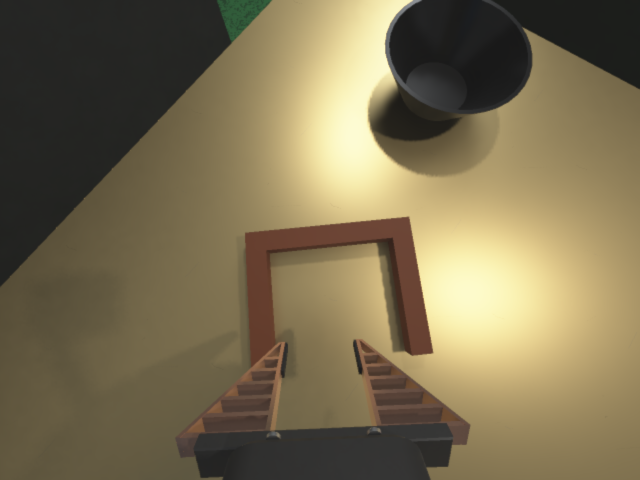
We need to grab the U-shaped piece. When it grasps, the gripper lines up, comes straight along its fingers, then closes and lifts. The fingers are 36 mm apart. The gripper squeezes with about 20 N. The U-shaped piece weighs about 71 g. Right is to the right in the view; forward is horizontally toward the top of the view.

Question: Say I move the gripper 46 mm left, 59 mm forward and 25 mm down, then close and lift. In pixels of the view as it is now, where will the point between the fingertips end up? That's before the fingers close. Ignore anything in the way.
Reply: (254, 247)

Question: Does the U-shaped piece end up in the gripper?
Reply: No.

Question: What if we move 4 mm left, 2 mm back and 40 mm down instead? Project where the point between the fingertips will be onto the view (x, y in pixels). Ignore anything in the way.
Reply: (314, 337)

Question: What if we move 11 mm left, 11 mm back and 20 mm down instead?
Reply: (301, 357)

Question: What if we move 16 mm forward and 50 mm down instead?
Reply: (320, 309)

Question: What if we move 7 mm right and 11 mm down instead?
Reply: (331, 341)

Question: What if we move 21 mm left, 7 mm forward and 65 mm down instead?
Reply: (294, 320)

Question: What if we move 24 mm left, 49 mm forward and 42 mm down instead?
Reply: (287, 264)

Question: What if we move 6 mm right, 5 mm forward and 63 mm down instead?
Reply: (328, 323)

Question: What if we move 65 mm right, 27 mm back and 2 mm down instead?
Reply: (440, 397)
